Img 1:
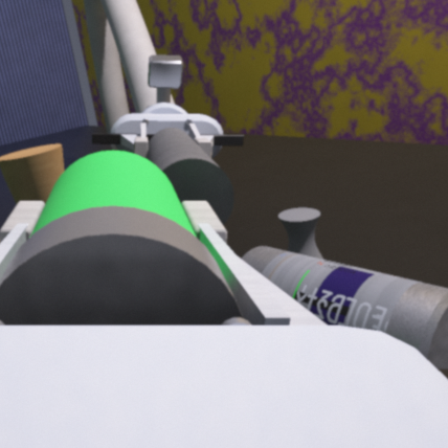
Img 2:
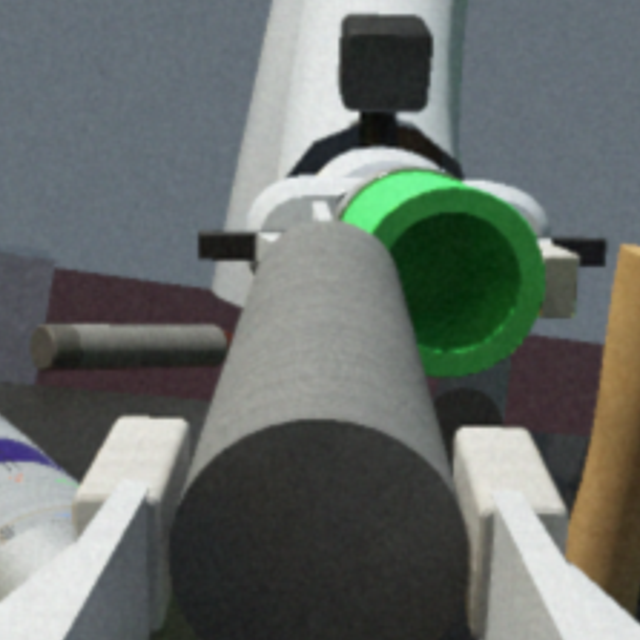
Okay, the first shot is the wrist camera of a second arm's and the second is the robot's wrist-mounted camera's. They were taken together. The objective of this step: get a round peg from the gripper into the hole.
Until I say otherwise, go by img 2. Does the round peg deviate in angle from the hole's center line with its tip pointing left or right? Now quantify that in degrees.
Right, 4°
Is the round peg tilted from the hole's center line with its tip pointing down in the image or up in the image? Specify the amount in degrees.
Up, 4°
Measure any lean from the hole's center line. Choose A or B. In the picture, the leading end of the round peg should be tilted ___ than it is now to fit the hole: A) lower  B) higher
A
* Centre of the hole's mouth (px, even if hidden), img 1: [113, 214]
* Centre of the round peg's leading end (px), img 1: [191, 199]
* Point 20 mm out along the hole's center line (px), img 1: [113, 196]
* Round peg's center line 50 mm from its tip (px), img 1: [180, 174]
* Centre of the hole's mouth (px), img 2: [450, 283]
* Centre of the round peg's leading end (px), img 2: [326, 293]
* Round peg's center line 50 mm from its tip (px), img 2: [324, 355]
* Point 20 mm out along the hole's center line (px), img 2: [467, 297]
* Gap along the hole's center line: 16.1 mm
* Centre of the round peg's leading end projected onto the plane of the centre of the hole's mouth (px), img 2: [321, 282]
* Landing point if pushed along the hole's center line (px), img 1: [200, 215]
